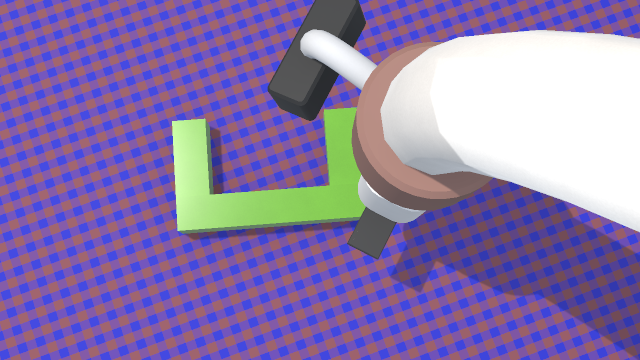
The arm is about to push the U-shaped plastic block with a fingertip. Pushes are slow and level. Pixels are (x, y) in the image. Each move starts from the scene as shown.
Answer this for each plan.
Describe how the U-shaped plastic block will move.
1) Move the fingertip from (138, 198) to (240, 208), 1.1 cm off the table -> It slides, and turns counterclockwise by about 5° (seen from above).
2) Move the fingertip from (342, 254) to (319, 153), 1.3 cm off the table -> It slides, and turns counterclockwise by about 30° (seen from above).
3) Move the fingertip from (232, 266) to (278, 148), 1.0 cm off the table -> It slides, and turns clockwise by about 15° (seen from above).
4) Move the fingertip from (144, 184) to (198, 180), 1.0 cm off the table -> It slides along with almost no turn.
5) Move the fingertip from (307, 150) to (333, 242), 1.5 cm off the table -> It slides, and turns clockwise by about 25° (seen from above).
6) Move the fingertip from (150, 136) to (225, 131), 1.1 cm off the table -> It slides, and turns clockwise by about 15° (seen from above).
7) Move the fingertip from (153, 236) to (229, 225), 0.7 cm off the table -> It slides, and turns counterclockwise by about 10° (seen from above).
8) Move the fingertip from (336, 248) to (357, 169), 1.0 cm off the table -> It slides, and turns counterclockwise by about 25° (seen from above).
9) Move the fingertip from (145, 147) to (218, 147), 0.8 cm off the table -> It slides, and turns clockwise by about 10° (seen from above).
